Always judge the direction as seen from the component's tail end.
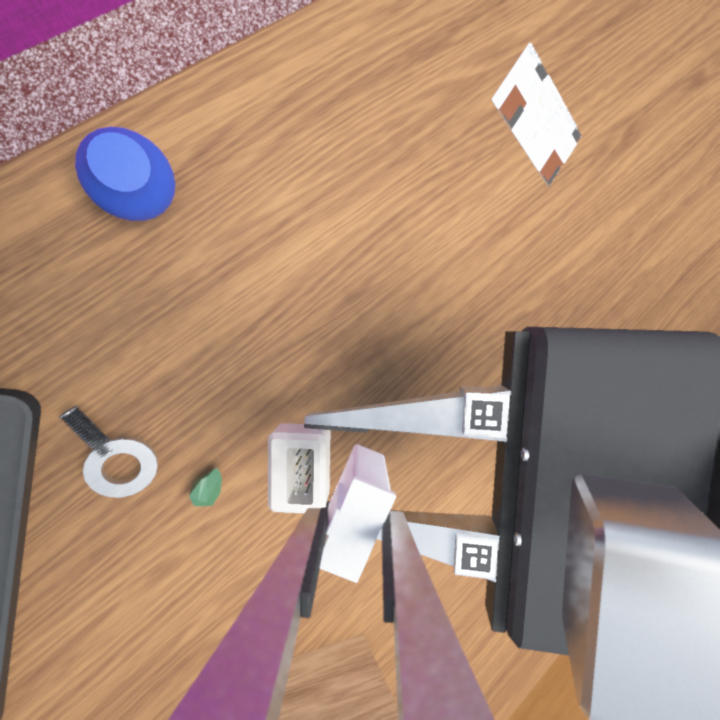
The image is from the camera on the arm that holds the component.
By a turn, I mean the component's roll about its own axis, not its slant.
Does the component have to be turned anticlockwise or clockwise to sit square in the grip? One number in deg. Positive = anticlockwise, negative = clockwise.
21
